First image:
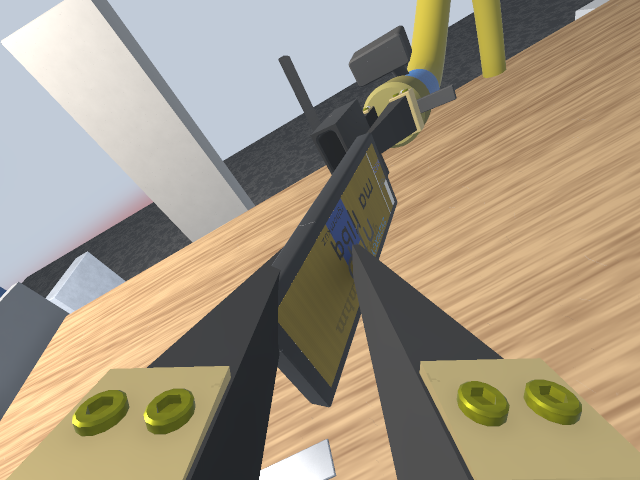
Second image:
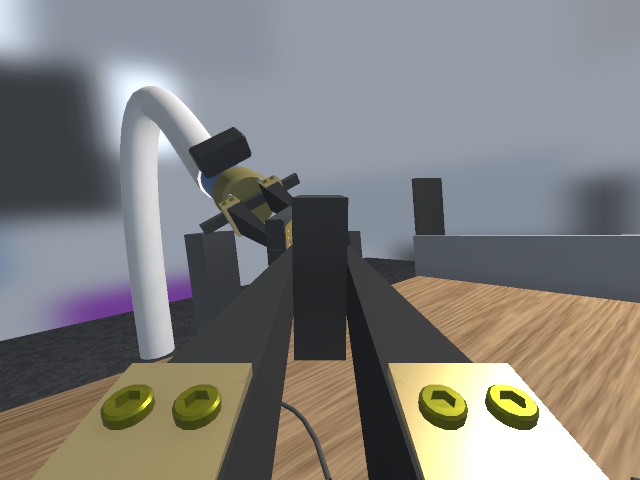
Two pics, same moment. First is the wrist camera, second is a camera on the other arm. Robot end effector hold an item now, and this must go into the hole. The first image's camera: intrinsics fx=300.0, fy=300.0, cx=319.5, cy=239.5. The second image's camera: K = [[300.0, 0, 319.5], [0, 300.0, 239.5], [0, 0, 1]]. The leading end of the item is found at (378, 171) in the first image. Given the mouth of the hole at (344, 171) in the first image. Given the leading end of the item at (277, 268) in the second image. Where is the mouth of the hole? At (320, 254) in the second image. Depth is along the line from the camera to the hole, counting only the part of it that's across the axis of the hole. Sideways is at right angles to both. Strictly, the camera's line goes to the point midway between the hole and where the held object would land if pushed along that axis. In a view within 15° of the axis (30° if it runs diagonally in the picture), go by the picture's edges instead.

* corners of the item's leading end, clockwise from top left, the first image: (357, 137), (370, 132), (397, 202), (385, 205)
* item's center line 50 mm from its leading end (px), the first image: (355, 221)
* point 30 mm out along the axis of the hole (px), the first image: (327, 197)
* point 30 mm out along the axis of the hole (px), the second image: (320, 243)
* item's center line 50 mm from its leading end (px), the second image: (287, 248)
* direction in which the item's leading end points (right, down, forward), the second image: [0.01, 0.17, -0.99]
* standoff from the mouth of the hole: 0.2 mm
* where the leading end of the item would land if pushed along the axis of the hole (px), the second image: (277, 268)
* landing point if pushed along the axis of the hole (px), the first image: (378, 171)
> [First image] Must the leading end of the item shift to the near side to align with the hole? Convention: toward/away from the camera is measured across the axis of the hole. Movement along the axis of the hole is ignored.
no
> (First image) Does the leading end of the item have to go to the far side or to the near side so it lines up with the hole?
far side
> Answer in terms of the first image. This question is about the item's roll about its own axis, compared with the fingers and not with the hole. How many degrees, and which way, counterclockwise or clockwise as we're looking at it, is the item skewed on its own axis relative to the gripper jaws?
27 degrees counterclockwise
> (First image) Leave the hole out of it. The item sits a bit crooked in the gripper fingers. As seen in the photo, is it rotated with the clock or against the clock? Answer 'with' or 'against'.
against
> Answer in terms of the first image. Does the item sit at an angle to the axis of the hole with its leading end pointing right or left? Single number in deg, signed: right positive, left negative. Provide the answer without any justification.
0
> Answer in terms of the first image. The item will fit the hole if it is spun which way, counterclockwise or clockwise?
counterclockwise
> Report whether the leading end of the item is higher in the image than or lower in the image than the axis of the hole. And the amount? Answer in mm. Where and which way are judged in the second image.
lower, 6.9 mm
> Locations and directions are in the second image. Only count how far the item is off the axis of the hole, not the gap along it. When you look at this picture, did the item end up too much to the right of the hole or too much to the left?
left
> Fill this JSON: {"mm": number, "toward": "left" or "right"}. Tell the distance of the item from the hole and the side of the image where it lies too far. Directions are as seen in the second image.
{"mm": 20.7, "toward": "left"}
